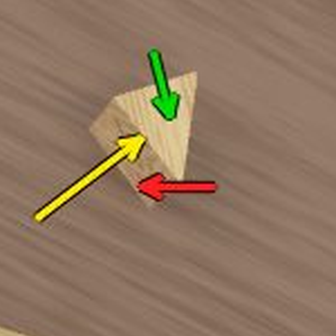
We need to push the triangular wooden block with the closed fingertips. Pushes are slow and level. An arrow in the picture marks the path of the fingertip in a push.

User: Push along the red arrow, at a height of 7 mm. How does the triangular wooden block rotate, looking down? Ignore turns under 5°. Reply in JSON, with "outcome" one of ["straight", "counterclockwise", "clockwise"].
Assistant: {"outcome": "clockwise"}
